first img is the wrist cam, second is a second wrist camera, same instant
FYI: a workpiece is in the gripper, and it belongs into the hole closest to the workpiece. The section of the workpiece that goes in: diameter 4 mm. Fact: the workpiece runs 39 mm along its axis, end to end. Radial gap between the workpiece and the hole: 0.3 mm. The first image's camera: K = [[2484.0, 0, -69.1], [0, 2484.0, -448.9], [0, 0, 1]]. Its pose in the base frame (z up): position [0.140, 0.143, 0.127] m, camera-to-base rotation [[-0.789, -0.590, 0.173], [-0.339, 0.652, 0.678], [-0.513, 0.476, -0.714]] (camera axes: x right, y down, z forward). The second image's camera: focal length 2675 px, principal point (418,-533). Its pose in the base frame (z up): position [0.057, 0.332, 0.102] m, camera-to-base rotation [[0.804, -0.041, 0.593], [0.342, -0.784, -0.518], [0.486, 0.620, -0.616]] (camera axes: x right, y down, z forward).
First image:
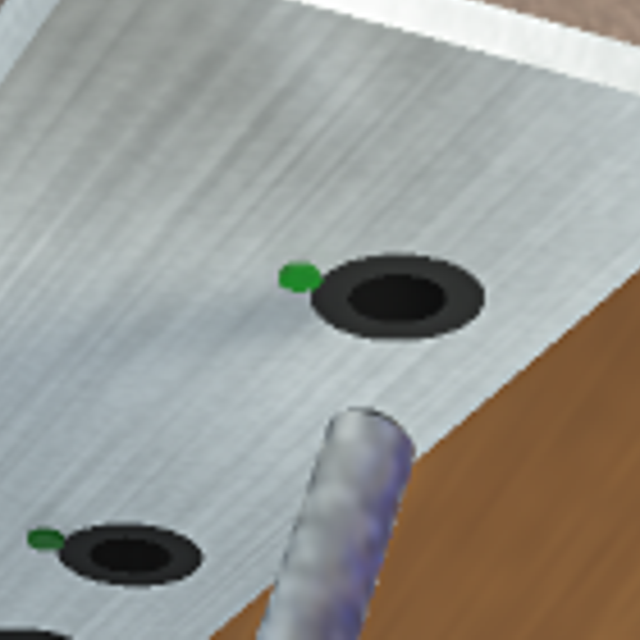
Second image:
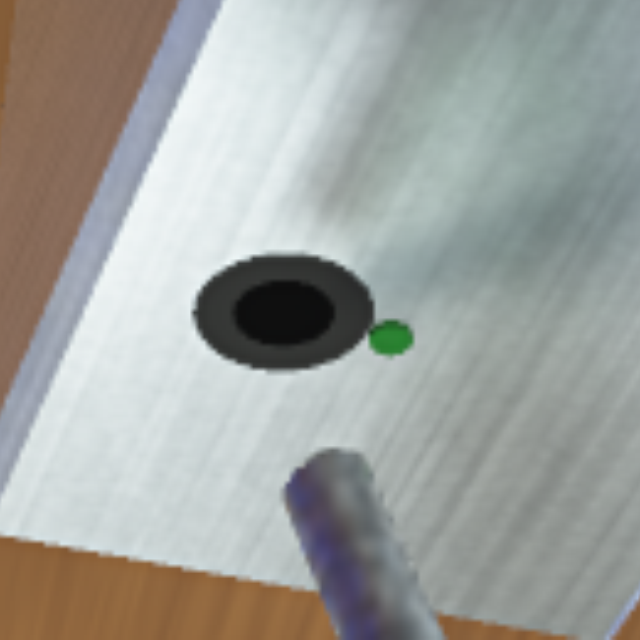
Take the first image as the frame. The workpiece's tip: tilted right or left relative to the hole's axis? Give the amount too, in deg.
19 degrees right

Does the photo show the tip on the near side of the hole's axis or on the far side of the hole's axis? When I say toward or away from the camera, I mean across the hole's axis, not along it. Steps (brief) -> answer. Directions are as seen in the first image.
The first image: tip at (376,427), hole at (397,298)
The second image: tip at (321,470), hole at (283,312)
Let g be the gap along the axis, d the offset away from the first image's camera, and s the offset to the right in the first image
s ≈ -1.4 mm
In the first image it looks 5.5 mm out along the axis: 0.88 g + 0.48 d = 5.5
In the second image it looks 6.5 mm out along the axis: 0.79 g - 0.61 d + 0.12 s = 6.5
Solving: g = 7.2 mm, d = -1.7 mm
Answer: near side

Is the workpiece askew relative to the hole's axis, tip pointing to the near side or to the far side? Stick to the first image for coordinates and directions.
far side

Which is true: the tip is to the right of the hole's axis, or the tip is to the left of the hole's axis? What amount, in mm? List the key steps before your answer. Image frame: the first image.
Tip at (376,427), hole at (397,298)
Gap along the axis ≈ 7.2 mm
Pushed straight in, it lands at (367,281)
Its miss has a component of 29.2 px left
Scale that way ≈ 21.51 px/mm
Offset = 29.2 / 21.51 = 1.4 mm
Answer: 1.4 mm left

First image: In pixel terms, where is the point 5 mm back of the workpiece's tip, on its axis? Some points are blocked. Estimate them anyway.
(343,526)

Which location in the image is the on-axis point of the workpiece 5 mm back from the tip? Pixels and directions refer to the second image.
(362,569)

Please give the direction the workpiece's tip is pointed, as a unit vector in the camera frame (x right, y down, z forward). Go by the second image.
[-0.37, -0.54, 0.75]

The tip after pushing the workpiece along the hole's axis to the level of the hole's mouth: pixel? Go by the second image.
(319,331)
